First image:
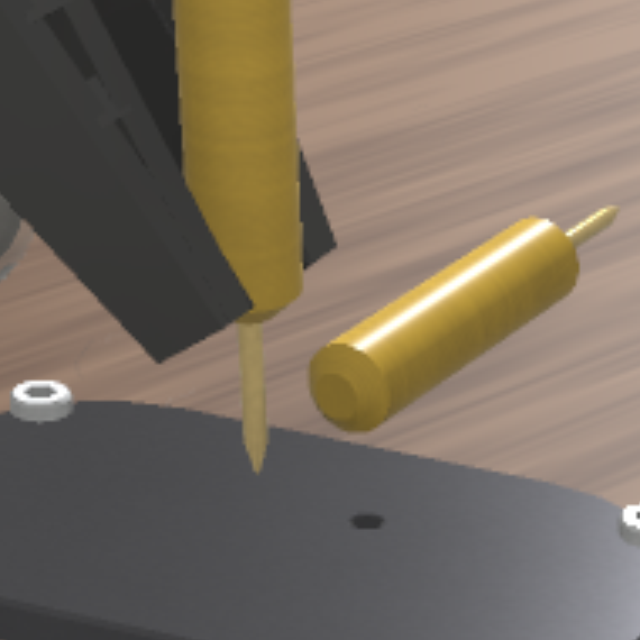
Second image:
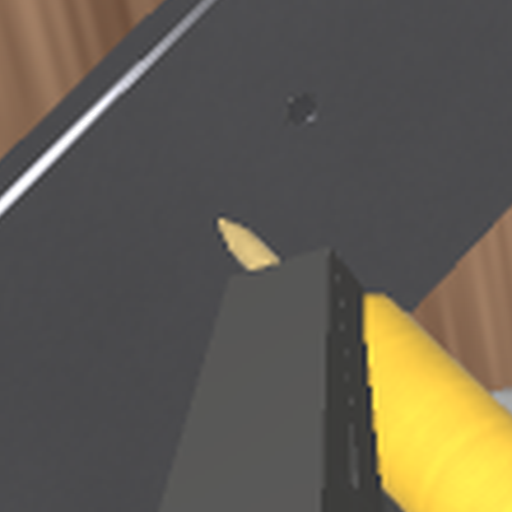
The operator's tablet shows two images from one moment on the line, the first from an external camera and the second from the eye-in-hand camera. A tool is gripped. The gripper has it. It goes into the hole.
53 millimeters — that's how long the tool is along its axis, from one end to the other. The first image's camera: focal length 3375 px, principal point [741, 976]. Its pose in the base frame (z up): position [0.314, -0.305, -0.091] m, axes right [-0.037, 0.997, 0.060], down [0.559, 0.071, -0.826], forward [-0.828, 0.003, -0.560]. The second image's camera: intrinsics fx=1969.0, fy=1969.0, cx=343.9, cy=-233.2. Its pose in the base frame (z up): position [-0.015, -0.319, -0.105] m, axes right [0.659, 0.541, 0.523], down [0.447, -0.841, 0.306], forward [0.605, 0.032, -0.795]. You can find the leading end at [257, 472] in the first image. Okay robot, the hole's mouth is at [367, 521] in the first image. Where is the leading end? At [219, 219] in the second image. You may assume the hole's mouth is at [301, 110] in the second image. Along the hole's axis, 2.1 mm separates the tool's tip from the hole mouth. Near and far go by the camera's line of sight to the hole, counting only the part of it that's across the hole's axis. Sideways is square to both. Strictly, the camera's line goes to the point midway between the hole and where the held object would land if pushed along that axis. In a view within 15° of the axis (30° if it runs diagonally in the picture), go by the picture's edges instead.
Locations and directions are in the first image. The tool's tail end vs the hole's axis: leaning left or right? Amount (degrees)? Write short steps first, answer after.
Leading end at [257, 472]
30 mm back along its center line: [238, 110]
If it were straight, that would be at [249, 99]
The difference has a component of 10.9 px left
At about 13.88 px/mm, that's 10.9 / 13.88 = 0.8 mm
Its tail end leans asin(0.8 / 30) = 2° that way, so its leading end points right
So: left, 2°
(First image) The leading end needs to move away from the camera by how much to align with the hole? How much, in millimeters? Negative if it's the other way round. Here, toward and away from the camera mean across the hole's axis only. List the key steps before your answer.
The first image: leading end at [257, 472], hole at [367, 521]
The second image: leading end at [219, 219], hole at [301, 110]
Let g be the gap along the axis, d the offset away from the first image's camera, and s the offset to the right in the first image
s ≈ -8.4 mm
In the first image it looks 3.7 mm out along the axis: 0.89 g + 0.45 d + 0.01 s = 3.7
In the second image it looks 0.6 mm out along the axis: 0.67 g - 0.7 d - 0.24 s = 0.6
Solving: g = 2.2 mm, d = 4.1 mm
So: -4.1
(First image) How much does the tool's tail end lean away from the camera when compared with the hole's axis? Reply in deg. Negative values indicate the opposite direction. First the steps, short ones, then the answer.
Leading end at [257, 472]
30 mm back along its center line: [238, 110]
If it were straight, that would be at [249, 99]
The difference has a component of 10.5 px closer to the camera
At about 4.84 px/mm, that's 10.5 / 4.84 = 2.2 mm
Its tail end leans asin(2.2 / 30) = 4° that way, so its leading end points farther from the camera
So: -4
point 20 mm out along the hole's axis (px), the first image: [366, 279]
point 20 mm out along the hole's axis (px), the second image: [463, 252]
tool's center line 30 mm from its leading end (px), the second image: [488, 493]
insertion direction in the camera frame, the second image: [-0.52, -0.31, 0.80]
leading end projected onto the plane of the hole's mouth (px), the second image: [205, 204]
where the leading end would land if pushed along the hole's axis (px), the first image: [258, 497]
